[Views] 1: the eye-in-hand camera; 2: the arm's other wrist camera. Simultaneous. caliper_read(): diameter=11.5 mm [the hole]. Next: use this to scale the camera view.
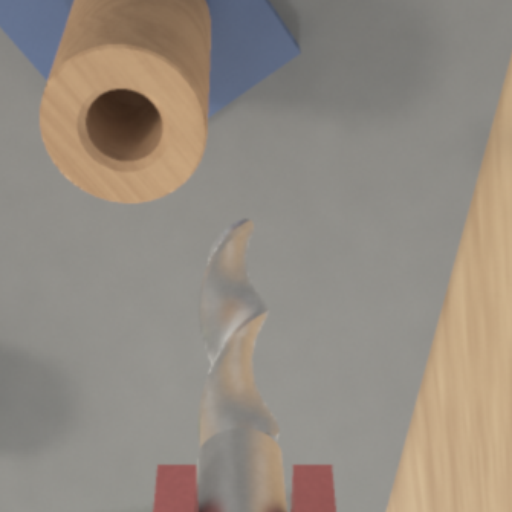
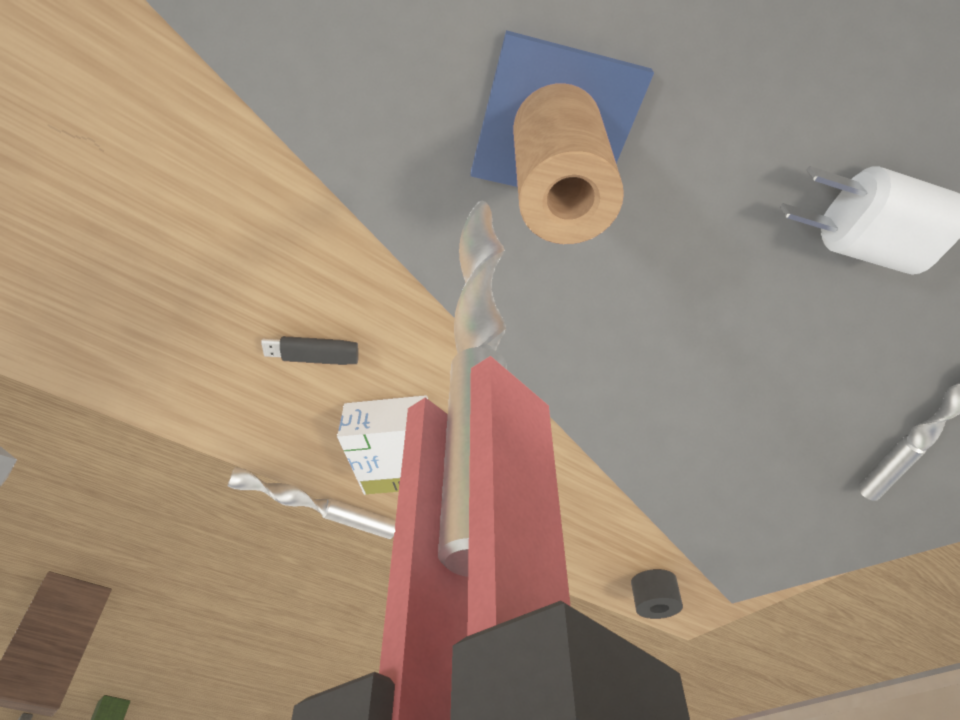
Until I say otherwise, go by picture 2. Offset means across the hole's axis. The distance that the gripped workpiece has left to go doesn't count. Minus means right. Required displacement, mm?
-21 mm
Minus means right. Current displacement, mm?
21 mm
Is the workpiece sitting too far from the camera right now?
No
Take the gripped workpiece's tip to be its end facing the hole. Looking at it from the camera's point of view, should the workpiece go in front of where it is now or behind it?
behind
